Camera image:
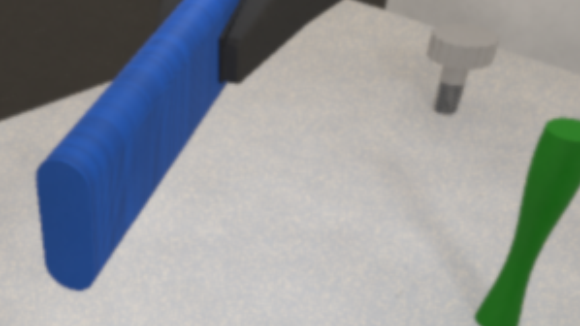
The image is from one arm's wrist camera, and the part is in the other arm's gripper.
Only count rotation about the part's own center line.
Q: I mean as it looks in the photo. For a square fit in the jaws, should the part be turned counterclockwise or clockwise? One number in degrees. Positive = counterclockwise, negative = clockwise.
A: 0.0
